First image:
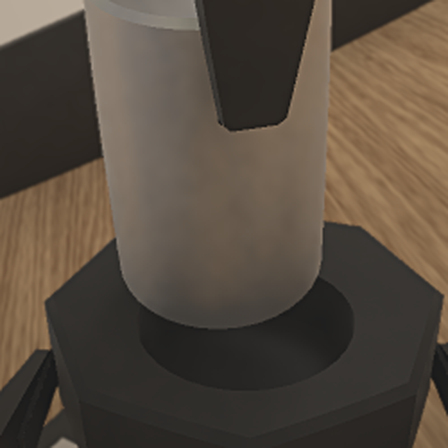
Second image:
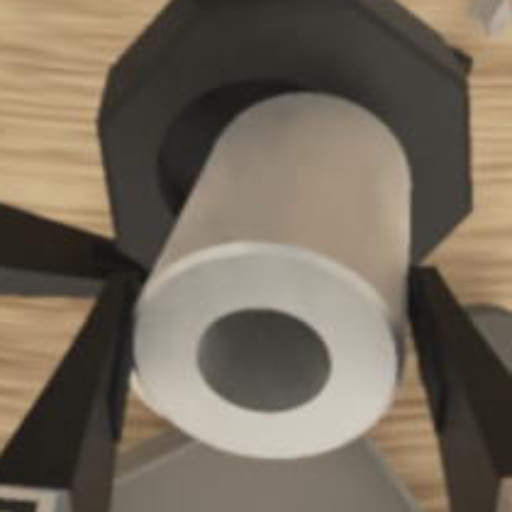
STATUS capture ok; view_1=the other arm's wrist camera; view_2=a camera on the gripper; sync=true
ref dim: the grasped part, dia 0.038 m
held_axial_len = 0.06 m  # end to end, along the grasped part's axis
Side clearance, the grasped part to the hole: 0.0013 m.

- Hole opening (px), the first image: [245, 319]
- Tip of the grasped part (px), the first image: [220, 254]
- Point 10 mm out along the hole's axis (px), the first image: [245, 277]
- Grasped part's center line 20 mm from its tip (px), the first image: [216, 174]
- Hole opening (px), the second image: [260, 170]
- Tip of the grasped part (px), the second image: [308, 185]
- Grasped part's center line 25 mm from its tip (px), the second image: [293, 246]
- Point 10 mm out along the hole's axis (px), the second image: [262, 195]
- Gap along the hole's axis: 10.3 mm
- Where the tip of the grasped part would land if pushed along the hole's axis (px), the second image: [303, 159]
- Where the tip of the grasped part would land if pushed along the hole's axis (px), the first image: [221, 296]
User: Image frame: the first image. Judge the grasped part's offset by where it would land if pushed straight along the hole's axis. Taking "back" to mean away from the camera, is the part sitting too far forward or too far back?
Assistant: too far back
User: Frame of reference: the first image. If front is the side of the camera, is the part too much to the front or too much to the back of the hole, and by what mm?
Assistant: Too much to the back, 7.5 mm.
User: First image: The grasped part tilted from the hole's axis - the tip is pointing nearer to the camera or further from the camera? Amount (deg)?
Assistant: Further, 11°
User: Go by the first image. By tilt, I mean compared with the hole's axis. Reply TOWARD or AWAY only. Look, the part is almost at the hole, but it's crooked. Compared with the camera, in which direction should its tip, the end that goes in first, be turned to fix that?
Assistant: TOWARD
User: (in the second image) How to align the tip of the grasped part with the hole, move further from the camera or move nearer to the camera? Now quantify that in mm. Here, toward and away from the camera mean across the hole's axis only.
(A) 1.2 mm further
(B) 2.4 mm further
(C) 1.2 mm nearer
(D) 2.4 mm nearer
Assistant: A
